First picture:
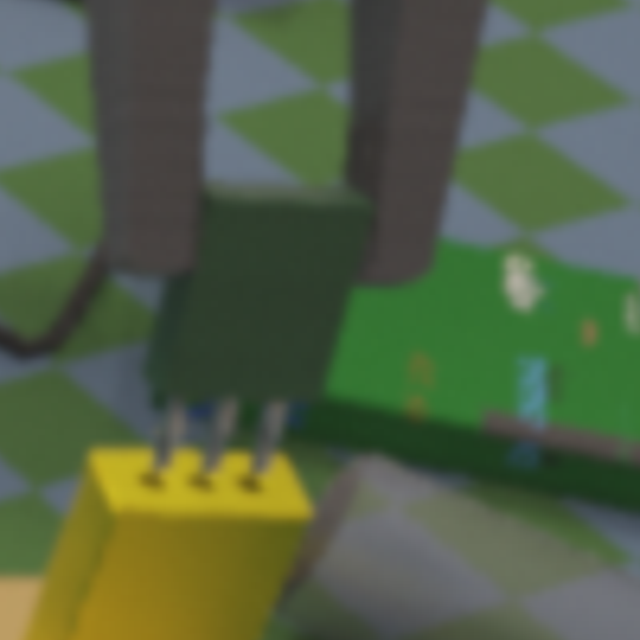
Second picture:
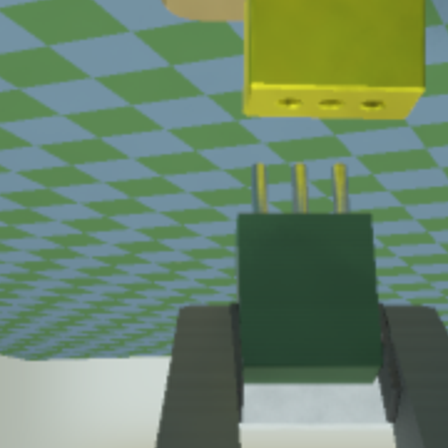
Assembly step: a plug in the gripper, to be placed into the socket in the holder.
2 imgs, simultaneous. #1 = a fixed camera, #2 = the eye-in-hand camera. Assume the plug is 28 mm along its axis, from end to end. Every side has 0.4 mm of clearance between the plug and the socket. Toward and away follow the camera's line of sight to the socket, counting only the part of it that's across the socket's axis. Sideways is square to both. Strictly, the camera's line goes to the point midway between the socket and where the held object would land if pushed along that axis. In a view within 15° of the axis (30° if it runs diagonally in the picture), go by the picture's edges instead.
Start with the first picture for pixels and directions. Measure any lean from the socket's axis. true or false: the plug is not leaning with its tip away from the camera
true

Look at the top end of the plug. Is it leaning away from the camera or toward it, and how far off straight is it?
Away from the camera, 15 degrees

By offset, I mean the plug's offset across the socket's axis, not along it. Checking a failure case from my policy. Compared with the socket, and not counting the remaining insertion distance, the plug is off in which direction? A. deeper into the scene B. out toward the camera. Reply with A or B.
B

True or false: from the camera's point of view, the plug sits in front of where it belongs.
True

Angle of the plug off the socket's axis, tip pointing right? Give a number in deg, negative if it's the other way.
7

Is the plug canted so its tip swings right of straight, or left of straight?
Right

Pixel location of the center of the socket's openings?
(202, 480)

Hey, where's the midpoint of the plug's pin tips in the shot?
(209, 469)

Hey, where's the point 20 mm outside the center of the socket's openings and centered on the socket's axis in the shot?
(267, 316)

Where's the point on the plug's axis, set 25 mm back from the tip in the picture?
(273, 226)

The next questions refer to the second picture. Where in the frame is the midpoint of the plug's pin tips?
(298, 167)

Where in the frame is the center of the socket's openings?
(331, 104)

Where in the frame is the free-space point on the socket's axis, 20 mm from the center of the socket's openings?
(329, 267)

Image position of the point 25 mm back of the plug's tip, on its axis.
(307, 349)

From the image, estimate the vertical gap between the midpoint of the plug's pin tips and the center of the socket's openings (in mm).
6.0 mm

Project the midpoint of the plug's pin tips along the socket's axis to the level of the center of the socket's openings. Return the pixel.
(299, 121)

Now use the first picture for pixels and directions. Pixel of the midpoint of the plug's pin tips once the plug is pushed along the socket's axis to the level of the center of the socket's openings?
(190, 517)
